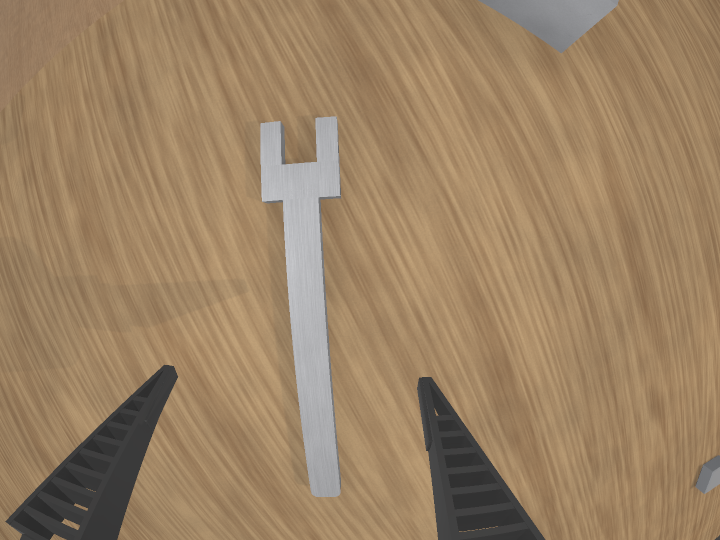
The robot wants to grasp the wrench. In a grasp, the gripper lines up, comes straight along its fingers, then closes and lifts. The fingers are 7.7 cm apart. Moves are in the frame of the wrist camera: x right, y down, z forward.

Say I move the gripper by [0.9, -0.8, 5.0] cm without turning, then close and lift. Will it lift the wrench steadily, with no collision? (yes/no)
no

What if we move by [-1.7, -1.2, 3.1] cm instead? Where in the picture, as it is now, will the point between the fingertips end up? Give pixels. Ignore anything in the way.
[261, 326]

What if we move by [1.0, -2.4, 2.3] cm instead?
[328, 295]

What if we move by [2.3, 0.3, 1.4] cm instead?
[366, 378]
